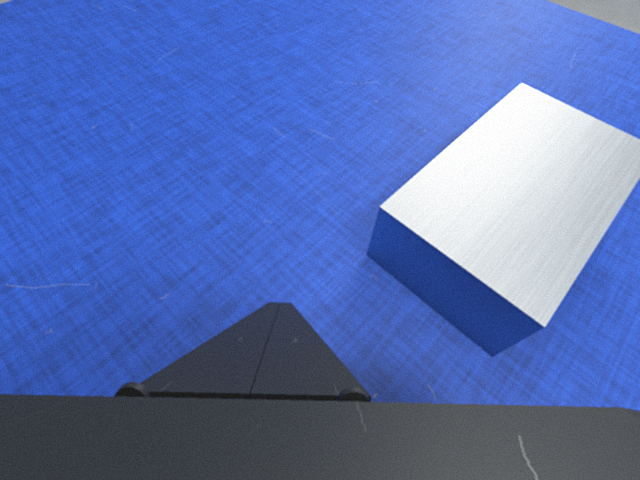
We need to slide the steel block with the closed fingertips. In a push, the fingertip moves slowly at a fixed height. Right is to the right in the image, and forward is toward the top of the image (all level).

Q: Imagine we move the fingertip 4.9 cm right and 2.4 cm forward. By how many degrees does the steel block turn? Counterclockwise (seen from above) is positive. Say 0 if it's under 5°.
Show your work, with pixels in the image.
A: The push goes from [280, 316] to [417, 254].
In the image, it goes mostly right.
The center of mass is at [508, 202]. Projected to the push's height, it's at [495, 220].
The push's line passes through the center of mass.
Pushing right, through the center of mass, slides it with almost no turn.
Answer: 0
